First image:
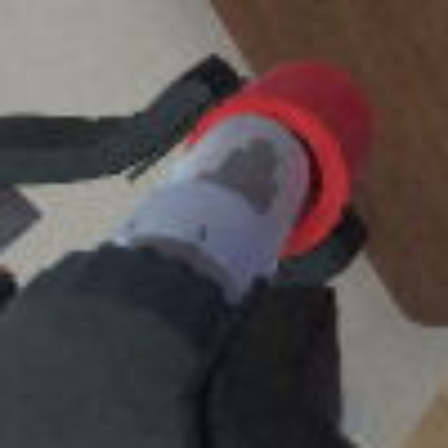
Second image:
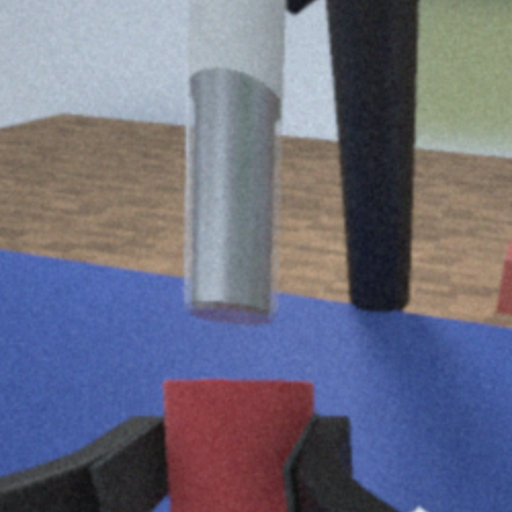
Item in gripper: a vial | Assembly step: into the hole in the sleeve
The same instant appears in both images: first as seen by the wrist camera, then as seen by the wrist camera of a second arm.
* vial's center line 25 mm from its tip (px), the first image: (222, 217)

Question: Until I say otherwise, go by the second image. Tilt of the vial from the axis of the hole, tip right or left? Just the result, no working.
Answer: left

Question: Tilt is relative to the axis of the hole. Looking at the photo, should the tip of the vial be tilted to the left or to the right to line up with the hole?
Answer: To the right.
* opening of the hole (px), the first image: (264, 180)
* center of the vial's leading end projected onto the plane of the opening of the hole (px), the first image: (270, 151)
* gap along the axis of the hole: 12.5 mm
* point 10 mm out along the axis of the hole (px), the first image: (250, 196)
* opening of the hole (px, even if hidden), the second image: (241, 381)

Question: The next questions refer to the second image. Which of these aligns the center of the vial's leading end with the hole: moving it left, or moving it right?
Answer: right

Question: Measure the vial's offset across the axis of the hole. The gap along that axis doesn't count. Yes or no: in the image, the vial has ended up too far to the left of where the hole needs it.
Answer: Yes
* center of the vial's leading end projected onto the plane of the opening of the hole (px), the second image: (234, 382)

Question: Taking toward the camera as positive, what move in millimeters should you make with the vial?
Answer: 4.5 mm

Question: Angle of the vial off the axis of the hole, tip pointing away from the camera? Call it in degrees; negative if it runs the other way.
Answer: -2
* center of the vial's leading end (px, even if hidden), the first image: (252, 170)
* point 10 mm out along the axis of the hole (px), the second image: (239, 327)
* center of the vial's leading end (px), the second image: (231, 317)
